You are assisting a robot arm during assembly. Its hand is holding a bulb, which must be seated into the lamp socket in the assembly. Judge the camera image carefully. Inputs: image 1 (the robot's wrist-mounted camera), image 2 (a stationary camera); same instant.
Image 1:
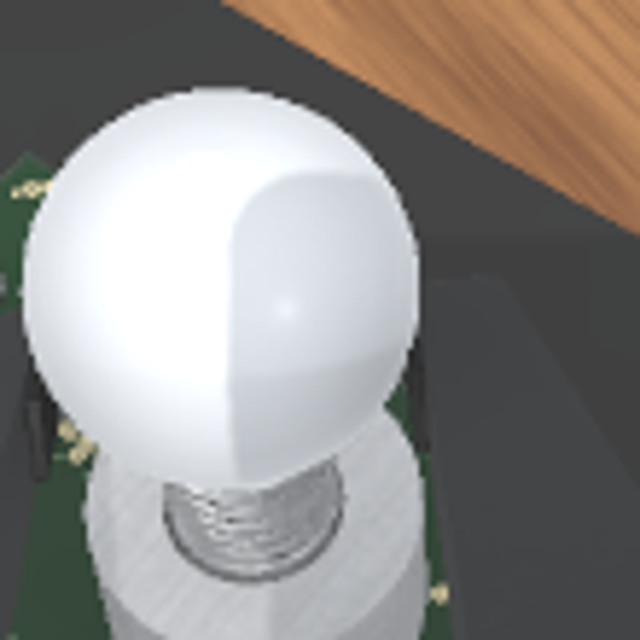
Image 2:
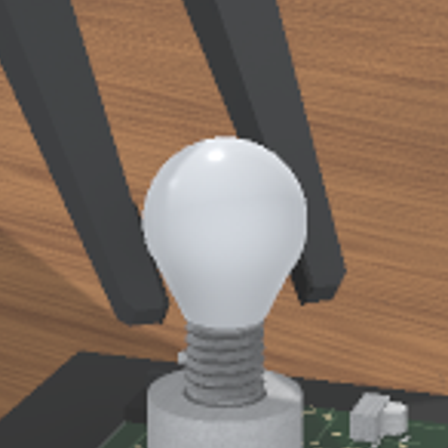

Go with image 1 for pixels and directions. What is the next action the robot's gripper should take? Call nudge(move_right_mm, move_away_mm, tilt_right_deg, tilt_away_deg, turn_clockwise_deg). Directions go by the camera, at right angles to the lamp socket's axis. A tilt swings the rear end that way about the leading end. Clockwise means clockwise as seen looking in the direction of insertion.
nudge(0.0, 0.0, 0, 0, 0)
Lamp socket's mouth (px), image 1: [253, 501]
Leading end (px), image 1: [253, 500]
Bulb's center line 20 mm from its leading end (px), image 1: [229, 344]
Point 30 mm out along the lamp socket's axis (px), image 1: [216, 256]
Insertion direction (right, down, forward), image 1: [0.10, 0.59, 0.80]
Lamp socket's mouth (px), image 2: [224, 392]
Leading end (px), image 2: [224, 391]
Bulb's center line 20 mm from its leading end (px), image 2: [225, 262]
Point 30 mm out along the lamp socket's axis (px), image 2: [225, 197]
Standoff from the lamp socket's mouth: 0.2 mm
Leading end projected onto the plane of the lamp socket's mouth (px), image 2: [224, 392]
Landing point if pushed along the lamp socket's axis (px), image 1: [253, 501]
